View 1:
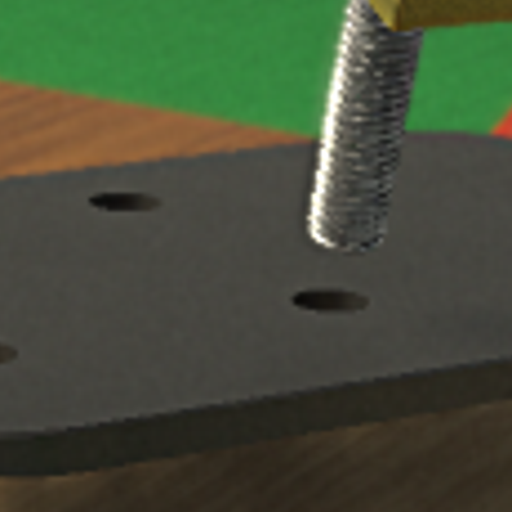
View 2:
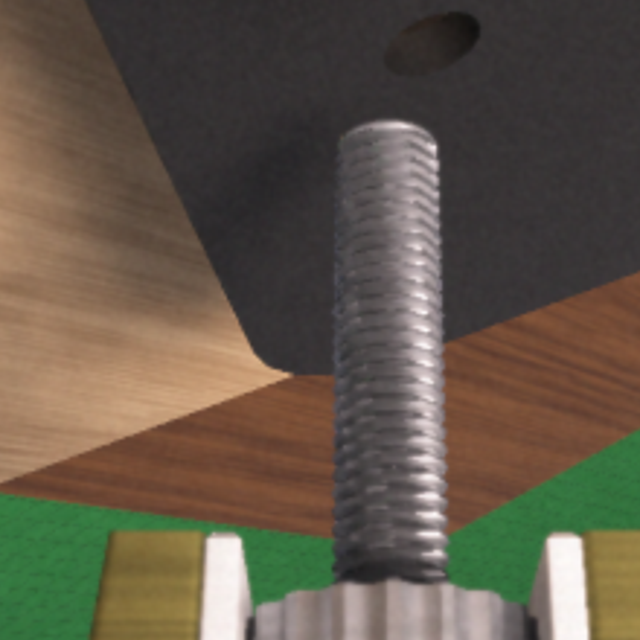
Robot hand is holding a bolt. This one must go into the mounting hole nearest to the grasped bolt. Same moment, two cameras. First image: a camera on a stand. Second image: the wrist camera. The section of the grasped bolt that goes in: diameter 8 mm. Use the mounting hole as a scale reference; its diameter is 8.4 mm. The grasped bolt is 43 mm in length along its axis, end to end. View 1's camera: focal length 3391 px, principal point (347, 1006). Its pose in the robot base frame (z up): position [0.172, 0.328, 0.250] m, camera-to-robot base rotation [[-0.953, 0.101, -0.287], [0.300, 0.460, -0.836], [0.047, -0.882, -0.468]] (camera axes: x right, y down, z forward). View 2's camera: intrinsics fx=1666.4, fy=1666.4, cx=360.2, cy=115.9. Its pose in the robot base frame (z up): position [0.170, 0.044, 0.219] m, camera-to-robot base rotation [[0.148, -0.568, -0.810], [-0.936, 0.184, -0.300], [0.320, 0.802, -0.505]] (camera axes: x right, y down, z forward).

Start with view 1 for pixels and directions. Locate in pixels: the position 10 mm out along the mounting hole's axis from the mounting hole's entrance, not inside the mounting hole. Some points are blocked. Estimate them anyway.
(335, 205)
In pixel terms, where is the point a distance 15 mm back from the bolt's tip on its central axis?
(370, 102)
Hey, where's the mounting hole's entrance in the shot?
(330, 300)
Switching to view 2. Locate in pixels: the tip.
(386, 145)
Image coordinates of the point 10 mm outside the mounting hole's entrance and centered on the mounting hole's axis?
(475, 143)
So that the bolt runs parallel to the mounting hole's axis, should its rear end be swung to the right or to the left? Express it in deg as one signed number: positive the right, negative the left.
17.8
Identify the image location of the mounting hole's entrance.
(432, 44)
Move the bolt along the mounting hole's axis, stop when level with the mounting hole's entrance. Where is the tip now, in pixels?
(348, 51)
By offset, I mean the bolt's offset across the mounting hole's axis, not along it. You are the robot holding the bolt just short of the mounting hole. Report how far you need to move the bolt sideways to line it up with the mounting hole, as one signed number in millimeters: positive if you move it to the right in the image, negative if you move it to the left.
+6.5 mm
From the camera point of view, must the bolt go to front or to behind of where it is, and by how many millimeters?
To behind, 4.0 mm
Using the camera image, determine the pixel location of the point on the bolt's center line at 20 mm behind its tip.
(388, 385)
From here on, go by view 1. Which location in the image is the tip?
(345, 233)
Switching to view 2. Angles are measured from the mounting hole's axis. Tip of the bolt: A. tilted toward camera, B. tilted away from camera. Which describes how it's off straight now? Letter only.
B
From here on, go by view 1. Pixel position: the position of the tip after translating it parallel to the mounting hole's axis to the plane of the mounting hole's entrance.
(341, 322)
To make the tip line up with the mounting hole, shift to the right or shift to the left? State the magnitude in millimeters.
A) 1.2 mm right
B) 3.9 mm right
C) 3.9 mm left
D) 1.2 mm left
D
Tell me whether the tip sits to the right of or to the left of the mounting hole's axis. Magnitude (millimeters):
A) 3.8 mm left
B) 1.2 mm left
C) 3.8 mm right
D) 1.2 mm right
D
